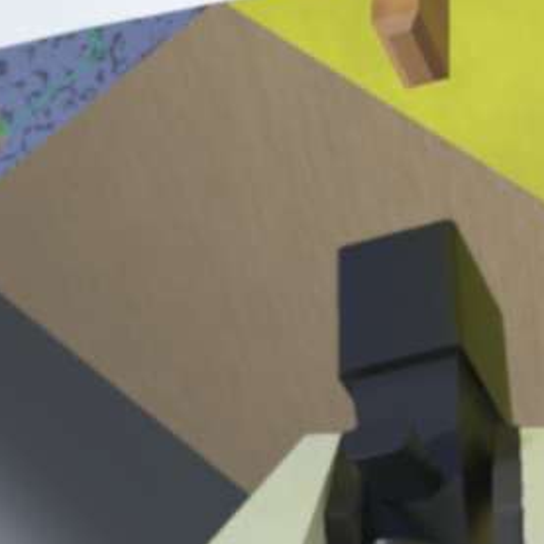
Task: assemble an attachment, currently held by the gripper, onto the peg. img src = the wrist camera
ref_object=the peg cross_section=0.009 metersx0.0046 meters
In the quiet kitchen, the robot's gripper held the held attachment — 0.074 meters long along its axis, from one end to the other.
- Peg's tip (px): x=410, y=58
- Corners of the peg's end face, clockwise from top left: x=386, y=36, x=410, y=30, x=434, y=81, x=411, y=86
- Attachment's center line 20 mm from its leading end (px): x=431, y=471
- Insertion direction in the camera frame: [-0.01, -0.76, 0.65]
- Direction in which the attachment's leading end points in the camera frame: [-0.06, -0.76, 0.65]
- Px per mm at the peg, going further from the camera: 8.0
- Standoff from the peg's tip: 19.9 mm
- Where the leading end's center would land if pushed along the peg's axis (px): x=425, y=127
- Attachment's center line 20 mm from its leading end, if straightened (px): x=419, y=471
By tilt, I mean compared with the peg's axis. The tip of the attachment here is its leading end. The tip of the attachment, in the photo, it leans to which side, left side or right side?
left
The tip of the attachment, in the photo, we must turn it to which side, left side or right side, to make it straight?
right
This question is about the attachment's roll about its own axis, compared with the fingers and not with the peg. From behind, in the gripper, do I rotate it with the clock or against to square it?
with
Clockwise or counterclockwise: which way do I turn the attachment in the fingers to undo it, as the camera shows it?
clockwise
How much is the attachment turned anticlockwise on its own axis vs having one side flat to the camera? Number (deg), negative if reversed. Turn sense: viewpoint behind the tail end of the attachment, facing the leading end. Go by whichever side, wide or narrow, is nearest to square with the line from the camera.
18
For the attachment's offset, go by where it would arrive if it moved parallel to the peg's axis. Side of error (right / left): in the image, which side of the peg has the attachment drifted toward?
Right
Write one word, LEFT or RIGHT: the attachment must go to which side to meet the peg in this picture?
LEFT
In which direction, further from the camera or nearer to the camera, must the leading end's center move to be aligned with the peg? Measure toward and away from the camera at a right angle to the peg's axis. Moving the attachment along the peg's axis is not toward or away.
Nearer
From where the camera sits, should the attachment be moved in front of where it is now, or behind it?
in front
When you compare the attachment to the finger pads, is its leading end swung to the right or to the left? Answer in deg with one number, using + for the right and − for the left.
-3
